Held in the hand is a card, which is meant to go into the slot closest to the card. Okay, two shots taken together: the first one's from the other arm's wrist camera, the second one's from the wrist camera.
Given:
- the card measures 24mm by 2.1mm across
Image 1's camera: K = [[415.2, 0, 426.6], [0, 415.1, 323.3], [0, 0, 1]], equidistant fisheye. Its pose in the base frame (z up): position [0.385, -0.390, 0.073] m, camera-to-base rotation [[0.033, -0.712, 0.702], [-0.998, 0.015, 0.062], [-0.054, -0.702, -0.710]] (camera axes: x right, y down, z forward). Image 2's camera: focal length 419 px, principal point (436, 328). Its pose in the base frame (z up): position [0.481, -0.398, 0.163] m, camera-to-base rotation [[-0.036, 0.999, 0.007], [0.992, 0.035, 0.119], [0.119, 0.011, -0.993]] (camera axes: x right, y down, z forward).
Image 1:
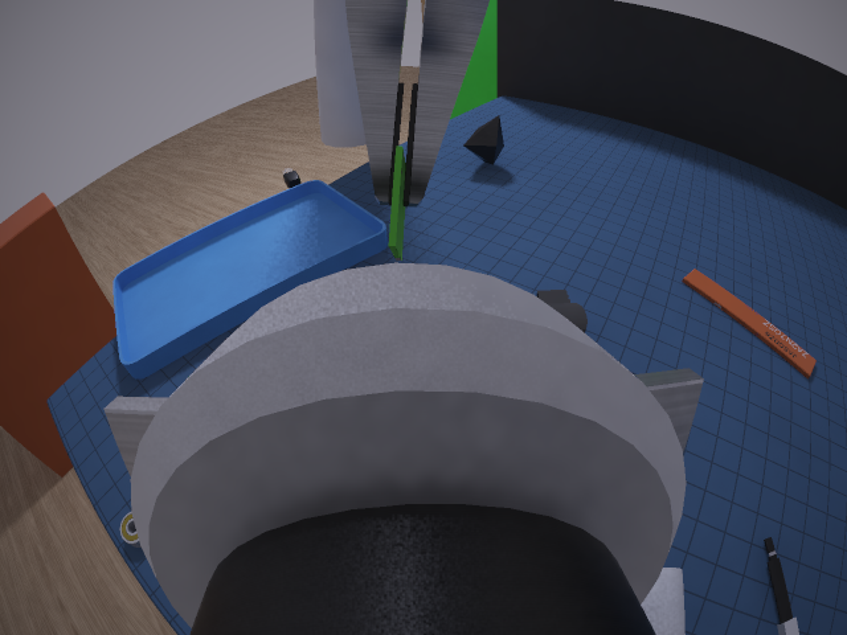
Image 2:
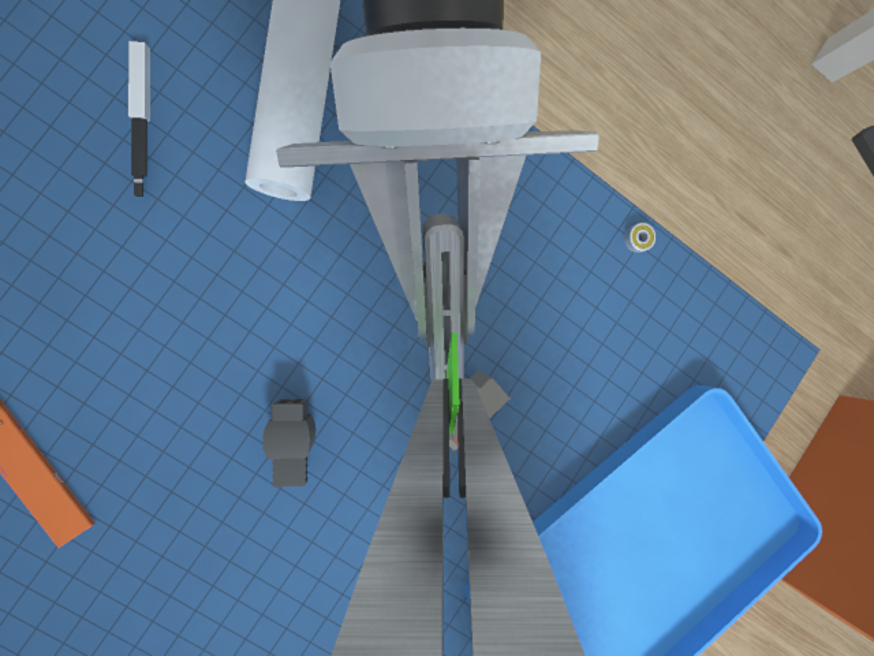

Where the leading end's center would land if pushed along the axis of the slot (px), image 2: (448, 336)
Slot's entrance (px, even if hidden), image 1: (398, 290)
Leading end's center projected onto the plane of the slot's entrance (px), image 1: (397, 291)
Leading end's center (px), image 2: (451, 352)
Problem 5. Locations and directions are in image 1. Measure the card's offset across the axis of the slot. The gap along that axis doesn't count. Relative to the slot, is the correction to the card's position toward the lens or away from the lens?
Away from the lens
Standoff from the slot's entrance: 12 mm
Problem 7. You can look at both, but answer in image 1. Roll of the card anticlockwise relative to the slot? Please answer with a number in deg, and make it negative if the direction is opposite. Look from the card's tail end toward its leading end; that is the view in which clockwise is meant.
-5
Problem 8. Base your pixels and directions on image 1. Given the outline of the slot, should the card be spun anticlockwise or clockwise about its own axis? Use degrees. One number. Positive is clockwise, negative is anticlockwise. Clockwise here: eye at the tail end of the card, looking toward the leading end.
-5
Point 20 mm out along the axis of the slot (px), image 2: (453, 369)
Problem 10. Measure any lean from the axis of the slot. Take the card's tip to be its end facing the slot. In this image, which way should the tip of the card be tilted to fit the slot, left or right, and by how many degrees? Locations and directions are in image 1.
Right, 6 degrees
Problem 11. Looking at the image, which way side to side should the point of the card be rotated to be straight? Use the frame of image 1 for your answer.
Right
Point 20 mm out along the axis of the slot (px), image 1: (395, 229)
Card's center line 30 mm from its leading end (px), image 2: (452, 418)
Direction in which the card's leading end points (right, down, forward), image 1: [-0.05, 1.00, -0.02]
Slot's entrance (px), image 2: (447, 341)
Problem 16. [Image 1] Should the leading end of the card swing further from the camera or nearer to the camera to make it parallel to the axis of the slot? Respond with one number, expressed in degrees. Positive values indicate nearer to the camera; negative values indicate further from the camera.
-15
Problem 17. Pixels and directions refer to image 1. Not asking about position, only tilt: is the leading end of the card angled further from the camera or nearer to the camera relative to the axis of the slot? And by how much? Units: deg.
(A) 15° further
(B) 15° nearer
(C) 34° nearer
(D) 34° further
B
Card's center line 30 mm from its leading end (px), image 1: (402, 166)
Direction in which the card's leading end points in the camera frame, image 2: [0.01, -0.73, 0.68]
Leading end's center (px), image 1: (395, 254)
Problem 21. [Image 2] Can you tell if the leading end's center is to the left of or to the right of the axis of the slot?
Right
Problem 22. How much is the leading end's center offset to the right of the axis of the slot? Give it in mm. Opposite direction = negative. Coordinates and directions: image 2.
1
